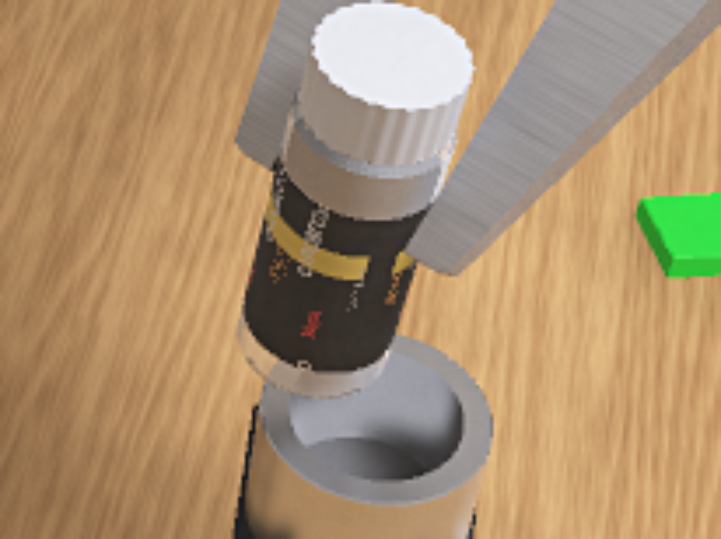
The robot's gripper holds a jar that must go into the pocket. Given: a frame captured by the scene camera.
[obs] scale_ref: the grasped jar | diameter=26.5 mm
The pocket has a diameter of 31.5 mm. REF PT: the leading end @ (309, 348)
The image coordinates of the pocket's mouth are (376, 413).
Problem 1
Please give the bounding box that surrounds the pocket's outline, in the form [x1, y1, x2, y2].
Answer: [288, 349, 464, 481]
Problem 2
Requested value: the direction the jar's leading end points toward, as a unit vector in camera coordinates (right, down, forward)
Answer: [-0.06, 0.68, 0.73]
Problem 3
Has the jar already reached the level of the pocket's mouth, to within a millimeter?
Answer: no
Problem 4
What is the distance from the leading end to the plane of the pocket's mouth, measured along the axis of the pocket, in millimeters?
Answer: 15.9
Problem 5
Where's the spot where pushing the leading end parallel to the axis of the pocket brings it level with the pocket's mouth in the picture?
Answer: (299, 406)
